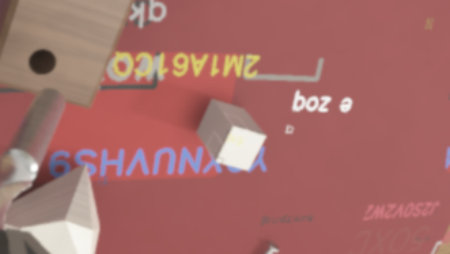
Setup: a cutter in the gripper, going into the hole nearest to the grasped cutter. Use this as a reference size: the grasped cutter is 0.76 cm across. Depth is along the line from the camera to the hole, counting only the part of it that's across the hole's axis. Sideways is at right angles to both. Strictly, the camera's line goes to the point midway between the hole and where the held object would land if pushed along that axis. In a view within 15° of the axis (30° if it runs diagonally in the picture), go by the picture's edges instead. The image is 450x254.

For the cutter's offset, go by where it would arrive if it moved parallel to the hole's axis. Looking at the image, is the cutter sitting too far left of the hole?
Yes
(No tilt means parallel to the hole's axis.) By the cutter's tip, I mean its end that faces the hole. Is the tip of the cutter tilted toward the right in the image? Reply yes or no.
yes
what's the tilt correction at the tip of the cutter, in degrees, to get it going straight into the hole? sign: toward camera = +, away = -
+9.1°
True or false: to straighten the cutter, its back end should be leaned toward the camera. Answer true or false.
false
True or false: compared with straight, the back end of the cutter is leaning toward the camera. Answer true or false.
true
